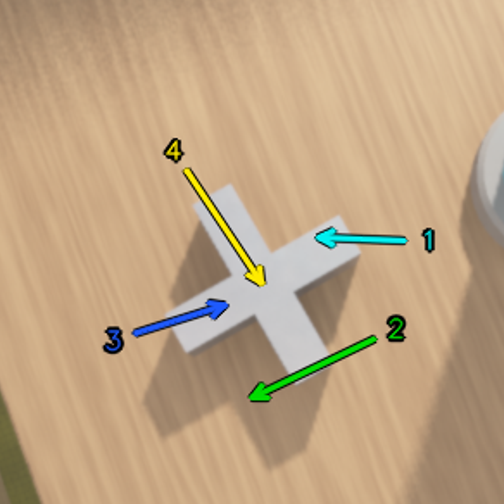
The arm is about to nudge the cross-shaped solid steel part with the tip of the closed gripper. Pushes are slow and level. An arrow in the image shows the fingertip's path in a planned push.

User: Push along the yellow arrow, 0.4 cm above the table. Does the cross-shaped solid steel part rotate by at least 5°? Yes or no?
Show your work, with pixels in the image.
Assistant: The push goes from [186, 170] to [261, 282].
In the image, it goes mostly down.
The center of mass is at [264, 288].
The push's line passes through the center of mass.
Pushing down, through the center of mass, slides it with almost no turn.
Answer: No
